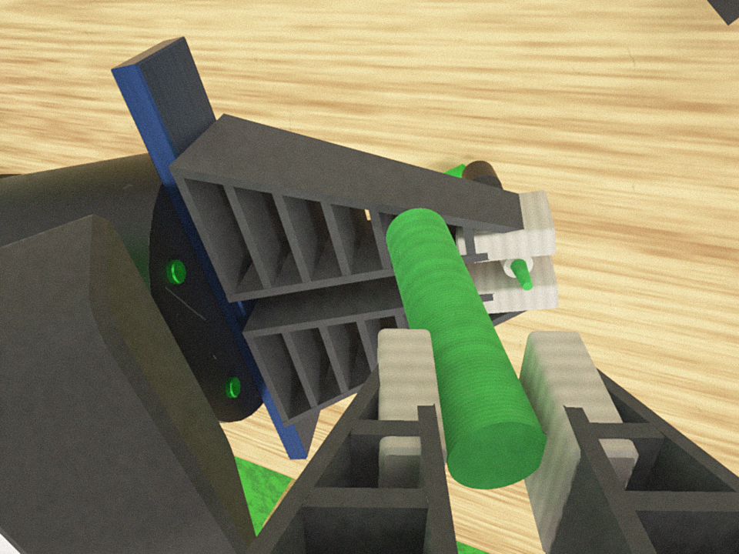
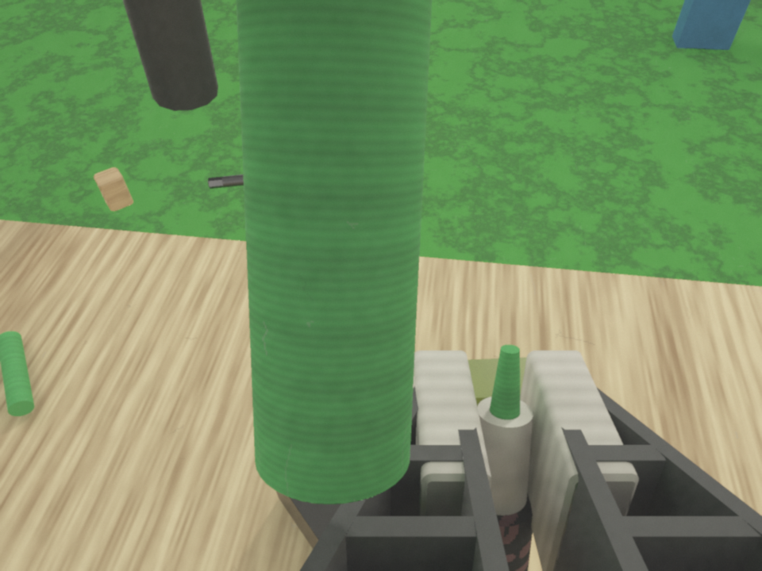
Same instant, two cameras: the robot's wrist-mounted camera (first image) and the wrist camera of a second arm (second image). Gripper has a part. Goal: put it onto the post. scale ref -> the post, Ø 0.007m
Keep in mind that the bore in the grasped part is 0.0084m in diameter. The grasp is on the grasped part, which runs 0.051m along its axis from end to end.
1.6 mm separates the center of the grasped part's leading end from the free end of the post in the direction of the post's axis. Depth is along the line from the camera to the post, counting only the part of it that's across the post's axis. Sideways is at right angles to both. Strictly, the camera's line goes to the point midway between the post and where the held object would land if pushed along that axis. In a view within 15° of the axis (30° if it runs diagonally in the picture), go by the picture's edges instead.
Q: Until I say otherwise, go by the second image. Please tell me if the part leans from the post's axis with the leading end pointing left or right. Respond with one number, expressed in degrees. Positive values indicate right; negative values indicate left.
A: -1

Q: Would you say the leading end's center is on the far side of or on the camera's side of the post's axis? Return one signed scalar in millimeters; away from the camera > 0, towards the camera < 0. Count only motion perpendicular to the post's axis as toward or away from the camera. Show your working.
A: The second image: leading end at (333, 457), post at (510, 348)
The first image: leading end at (416, 235), post at (527, 286)
Let g be the gap along the axis, d the offset away from the second image's camera, and s the offset to the right in the second image
s ≈ -15.5 mm
In the second image it looks -9.7 mm out along the axis: 0.89 g + 0.46 d + 0.06 s = -9.7
In the first image it looks -14.8 mm across the axis (right is positive): 0.93 d - 0.36 s = -14.8
Solving: g = 1.5 mm, d = -21.9 mm
So: -21.9

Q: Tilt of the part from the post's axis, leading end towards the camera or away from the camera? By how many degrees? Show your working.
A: If it were straight, the part would be seen about 52° from end-on
It's seen about 57° from end-on
Its rear end leans 57 - 52 = 5° away from the camera, so its leading end points towards the camera
So: 5 degrees towards

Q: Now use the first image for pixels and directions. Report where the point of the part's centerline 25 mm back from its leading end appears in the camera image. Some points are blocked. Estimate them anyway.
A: (446, 315)

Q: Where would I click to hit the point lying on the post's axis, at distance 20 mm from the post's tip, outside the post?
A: (556, 350)

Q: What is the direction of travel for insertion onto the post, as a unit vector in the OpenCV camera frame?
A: [-0.02, -0.54, 0.84]

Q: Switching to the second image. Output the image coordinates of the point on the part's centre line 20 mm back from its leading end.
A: (334, 195)

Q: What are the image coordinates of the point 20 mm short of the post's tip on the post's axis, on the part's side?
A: (526, 165)

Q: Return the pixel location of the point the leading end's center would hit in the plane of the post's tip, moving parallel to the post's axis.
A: (333, 473)

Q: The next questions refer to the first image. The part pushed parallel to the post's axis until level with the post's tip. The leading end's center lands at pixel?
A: (415, 231)

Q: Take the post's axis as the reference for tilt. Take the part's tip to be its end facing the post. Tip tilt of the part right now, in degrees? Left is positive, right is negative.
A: +5°

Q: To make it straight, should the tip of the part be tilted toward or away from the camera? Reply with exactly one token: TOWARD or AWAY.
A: AWAY

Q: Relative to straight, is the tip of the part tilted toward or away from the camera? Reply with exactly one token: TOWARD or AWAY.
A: TOWARD
